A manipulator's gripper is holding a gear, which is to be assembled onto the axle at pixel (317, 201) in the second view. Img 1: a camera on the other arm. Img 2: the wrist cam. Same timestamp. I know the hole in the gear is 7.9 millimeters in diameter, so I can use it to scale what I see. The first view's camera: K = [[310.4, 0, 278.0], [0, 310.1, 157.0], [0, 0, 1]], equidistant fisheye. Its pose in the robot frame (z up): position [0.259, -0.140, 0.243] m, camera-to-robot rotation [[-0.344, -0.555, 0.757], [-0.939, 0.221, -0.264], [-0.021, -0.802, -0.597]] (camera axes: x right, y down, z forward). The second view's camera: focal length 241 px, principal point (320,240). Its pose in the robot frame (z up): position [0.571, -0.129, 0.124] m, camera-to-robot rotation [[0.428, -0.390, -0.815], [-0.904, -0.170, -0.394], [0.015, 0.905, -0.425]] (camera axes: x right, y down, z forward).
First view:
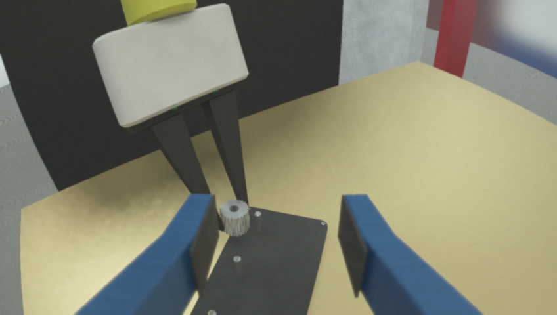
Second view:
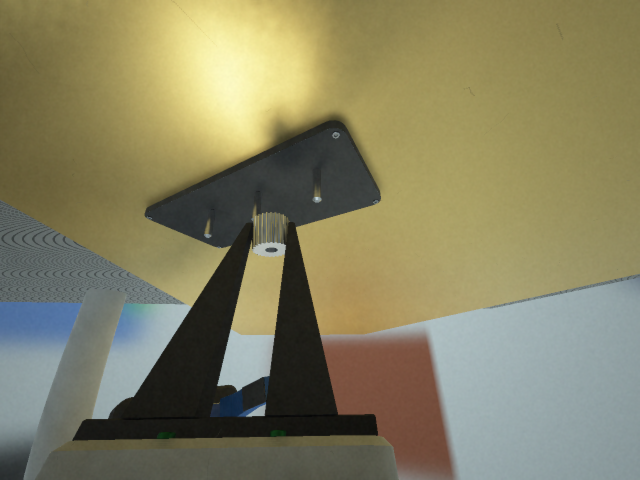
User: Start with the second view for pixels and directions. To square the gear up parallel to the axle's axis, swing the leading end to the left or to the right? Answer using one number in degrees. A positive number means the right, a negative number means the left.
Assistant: +4.4
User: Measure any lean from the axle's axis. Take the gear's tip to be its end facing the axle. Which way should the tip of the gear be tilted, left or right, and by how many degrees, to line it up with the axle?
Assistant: Right, 4.4 degrees
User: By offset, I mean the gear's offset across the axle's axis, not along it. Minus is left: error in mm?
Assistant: -29.4 mm
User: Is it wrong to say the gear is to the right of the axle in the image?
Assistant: Yes
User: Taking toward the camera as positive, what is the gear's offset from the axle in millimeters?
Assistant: -9.9 mm
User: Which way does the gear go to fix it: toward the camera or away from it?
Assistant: Toward the camera, 9.9 mm.
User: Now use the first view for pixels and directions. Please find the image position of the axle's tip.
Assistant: (257,212)
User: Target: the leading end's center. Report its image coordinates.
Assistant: (235,226)
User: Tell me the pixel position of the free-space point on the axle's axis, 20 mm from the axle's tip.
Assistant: (256,197)
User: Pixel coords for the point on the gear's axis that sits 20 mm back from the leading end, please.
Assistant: (234,209)
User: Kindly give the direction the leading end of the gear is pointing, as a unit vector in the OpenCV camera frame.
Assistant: [-0.03, 0.83, 0.55]
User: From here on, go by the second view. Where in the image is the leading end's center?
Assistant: (271,221)
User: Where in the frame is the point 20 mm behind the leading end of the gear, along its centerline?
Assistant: (271,249)
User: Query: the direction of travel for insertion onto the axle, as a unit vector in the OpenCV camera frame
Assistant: [-0.02, -0.91, 0.43]
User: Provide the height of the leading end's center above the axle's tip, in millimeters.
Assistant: 11.1 mm
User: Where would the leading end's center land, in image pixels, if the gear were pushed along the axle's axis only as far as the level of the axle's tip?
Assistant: (272,207)
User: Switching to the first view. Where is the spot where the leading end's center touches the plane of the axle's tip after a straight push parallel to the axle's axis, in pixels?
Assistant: (237,234)
